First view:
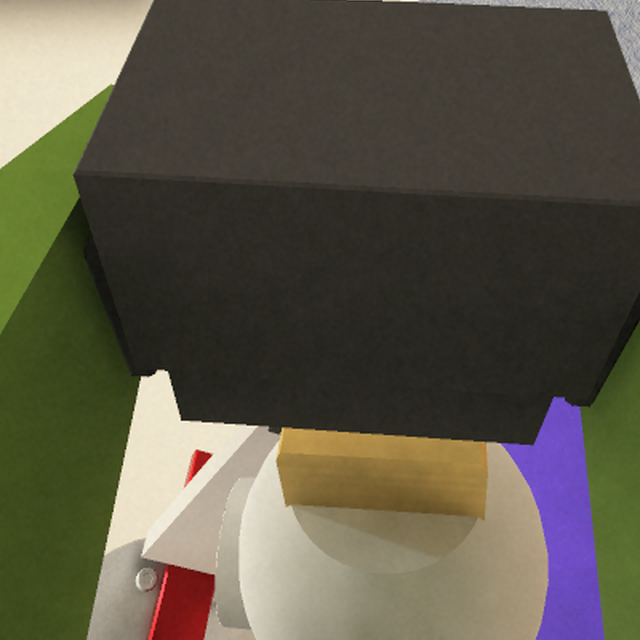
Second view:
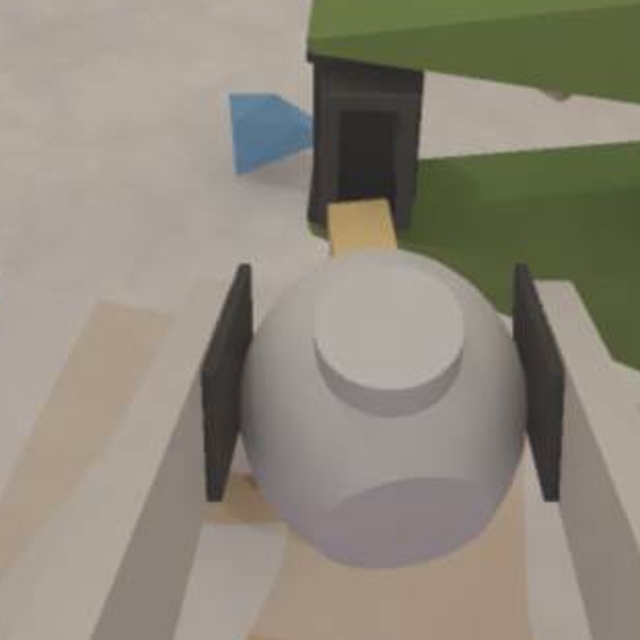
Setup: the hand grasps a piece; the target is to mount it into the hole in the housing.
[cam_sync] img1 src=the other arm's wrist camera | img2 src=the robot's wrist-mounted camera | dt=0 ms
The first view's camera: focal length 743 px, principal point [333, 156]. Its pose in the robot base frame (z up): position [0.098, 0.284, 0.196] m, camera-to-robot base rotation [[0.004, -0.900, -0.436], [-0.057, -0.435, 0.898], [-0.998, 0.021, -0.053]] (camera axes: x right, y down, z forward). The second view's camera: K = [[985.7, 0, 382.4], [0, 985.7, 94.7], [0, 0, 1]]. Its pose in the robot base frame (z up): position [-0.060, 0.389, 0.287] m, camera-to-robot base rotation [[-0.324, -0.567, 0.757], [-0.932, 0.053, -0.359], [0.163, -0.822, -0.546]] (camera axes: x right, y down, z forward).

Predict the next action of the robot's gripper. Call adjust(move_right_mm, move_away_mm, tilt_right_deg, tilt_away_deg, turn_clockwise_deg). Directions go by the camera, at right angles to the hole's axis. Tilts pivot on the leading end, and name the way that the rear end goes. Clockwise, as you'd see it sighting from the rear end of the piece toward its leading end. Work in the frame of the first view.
adjust(-2.7, -1.9, -6, 7, 2)
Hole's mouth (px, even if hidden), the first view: [359, 351]
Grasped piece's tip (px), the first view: [381, 422]
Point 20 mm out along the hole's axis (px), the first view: [353, 454]
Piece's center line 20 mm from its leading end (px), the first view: [388, 523]
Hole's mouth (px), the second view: [367, 166]
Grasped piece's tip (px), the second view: [357, 248]
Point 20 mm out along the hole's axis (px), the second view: [369, 253]
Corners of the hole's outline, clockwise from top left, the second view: [339, 109], [401, 110], [394, 219], [337, 218]
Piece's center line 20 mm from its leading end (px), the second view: [376, 361]
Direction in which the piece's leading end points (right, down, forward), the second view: [-0.15, -0.64, 0.75]
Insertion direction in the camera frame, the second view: [-0.03, -0.57, 0.82]
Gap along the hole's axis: 16 mm
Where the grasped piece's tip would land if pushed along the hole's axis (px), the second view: [356, 180]
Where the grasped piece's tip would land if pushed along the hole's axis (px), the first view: [391, 336]
